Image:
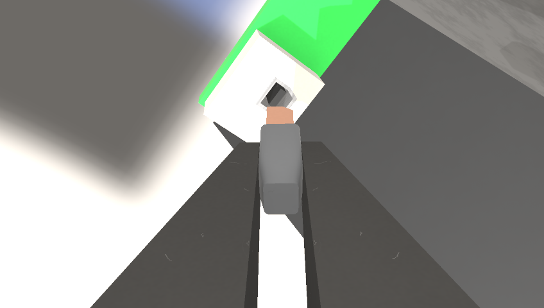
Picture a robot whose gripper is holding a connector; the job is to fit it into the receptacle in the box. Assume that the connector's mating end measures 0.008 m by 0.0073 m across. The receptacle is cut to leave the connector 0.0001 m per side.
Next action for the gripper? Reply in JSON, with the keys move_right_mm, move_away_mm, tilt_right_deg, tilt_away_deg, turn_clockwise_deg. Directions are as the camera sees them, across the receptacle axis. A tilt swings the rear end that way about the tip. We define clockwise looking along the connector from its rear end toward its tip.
{"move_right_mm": 1.4, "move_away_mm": -0.7, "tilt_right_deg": 10, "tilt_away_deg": -8, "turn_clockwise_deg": 39}
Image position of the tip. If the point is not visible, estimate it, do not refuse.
(280, 118)
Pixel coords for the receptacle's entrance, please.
(277, 99)
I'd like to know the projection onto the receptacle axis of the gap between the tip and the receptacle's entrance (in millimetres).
15.0 mm
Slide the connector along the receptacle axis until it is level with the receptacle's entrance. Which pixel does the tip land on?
(274, 102)
